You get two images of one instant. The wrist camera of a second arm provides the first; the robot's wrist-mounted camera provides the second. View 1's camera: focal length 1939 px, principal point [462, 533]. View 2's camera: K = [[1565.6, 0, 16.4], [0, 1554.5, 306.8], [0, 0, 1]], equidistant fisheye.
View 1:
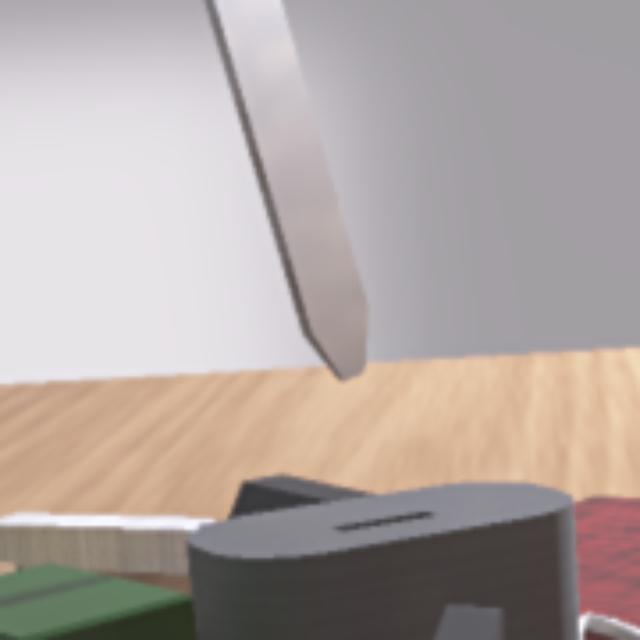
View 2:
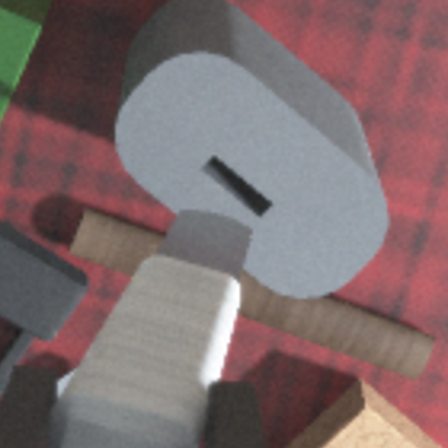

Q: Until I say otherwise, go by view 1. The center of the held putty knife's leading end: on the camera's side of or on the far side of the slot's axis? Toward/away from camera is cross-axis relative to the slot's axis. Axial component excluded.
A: camera's side
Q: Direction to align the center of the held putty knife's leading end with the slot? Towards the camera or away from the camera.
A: away
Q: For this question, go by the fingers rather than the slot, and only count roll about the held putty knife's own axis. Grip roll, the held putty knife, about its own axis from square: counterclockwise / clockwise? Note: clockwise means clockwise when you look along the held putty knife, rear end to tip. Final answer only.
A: clockwise
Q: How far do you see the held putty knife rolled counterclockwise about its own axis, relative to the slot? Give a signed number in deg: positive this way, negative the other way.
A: 27
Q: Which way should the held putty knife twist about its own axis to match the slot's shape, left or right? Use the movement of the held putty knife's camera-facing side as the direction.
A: left
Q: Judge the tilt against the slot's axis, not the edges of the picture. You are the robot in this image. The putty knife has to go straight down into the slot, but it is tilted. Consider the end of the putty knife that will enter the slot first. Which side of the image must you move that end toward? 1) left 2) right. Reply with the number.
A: 1
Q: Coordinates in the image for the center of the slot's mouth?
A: [385, 521]
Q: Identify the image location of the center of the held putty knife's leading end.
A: [352, 378]
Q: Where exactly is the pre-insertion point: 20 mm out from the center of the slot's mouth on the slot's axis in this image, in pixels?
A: [375, 379]
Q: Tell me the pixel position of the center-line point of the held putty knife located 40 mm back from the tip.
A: [268, 87]
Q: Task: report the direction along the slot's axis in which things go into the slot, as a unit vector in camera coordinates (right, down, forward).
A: [0.06, 0.97, 0.22]
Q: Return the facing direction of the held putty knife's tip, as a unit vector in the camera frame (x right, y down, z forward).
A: [0.26, 0.94, 0.22]
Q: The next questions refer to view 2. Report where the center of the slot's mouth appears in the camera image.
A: [237, 186]
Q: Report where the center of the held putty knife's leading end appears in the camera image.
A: [219, 216]
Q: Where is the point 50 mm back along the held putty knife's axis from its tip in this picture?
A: [194, 275]
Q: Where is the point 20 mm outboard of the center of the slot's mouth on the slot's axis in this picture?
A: [239, 224]
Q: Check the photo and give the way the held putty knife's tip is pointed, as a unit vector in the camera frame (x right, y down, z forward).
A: [0.20, -0.23, 0.95]
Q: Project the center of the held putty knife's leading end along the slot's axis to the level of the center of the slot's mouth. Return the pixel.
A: [217, 177]
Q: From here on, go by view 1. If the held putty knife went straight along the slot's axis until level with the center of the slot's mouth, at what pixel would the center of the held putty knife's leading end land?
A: [363, 526]
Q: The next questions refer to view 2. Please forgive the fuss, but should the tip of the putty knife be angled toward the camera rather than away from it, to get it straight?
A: Yes
